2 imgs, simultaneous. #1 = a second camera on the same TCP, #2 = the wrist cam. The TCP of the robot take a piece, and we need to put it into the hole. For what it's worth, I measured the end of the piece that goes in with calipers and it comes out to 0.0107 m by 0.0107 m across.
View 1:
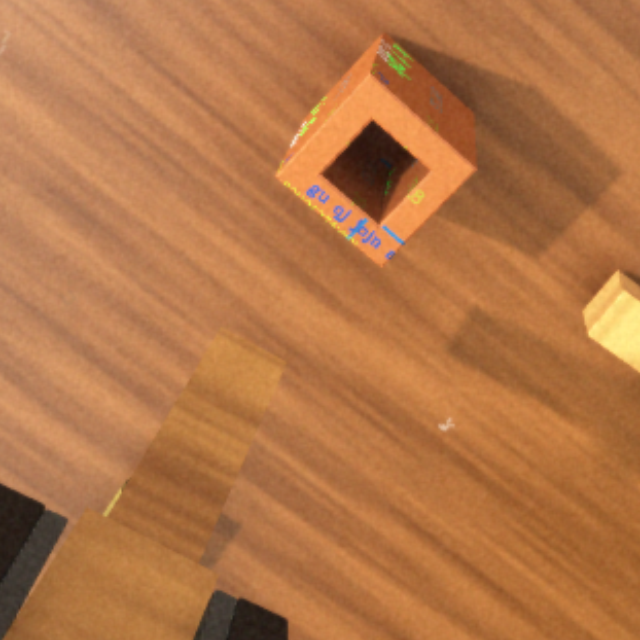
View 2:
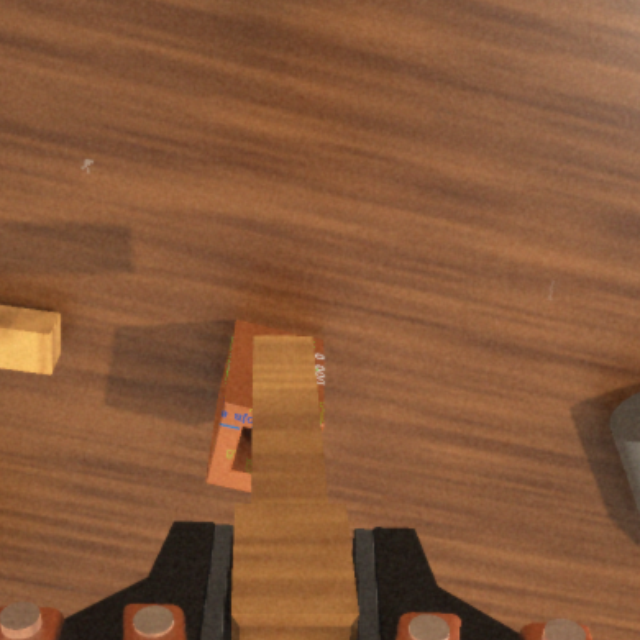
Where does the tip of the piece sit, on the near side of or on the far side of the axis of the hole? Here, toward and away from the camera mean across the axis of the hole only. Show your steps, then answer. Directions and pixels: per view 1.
View 1: tip at [238, 372], hole at [375, 173]
View 2: tip at [282, 361], hole at [263, 455]
Let g be the gap along the axis, d the offset away from view 1's camera, and s the offset to the right in view 1
s ≈ -10.1 mm
In view 1 it looks 32.7 mm out along the axis: 0.28 g + 0.95 d + 0.09 s = 32.7
In view 2 it looks -17.5 mm out along the axis: 0.58 g - 0.79 d + 0.2 s = -17.5
Solving: g = 15.3 mm, d = 30.9 mm
=> far side

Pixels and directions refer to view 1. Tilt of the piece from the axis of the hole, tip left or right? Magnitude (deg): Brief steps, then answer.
Tip at [238, 372]
50 mm back along its center line: [133, 573]
If it were straight, that would be at [157, 576]
The difference has a component of 23.6 px left
At about 9.54 px/mm, that's 23.6 / 9.54 = 2.5 mm
Its tail end leans asin(2.5 / 50) = 3° that way, so its tip points right
=> 3 degrees right

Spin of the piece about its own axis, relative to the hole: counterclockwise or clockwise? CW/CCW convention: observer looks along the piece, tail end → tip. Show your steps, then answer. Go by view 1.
Across its tip, its midline runs from [205, 354] to [270, 389]
Matched to the hole, that would run from [209, 348] to [266, 395]
So it's rolled about 13° counterclockwise
=> counterclockwise

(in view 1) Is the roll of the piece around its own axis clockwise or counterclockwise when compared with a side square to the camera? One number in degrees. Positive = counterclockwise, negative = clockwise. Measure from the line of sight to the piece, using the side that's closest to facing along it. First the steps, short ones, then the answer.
Across its tip, its midline runs from [205, 354] to [270, 389]
Square to the camera, that would run from [204, 355] to [271, 388]
So it's rolled about 2° clockwise
=> -2

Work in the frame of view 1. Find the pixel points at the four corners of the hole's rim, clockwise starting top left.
[372, 120], [430, 171], [378, 225], [320, 175]

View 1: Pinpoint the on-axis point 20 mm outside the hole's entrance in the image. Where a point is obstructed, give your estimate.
[366, 214]

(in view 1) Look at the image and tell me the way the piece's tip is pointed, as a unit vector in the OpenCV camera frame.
[0.04, -0.31, 0.95]

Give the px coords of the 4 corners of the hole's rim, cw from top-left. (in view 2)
[242, 427], [295, 439], [282, 482], [231, 471]

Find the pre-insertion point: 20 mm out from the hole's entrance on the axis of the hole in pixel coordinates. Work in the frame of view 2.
[258, 512]

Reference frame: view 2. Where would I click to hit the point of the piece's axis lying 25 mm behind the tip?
[285, 435]

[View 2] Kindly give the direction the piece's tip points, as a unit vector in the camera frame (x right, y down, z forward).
[-0.02, -0.60, 0.80]

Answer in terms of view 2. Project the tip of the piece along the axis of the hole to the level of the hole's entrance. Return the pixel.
[284, 322]

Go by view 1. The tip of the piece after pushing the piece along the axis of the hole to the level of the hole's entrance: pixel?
[254, 330]
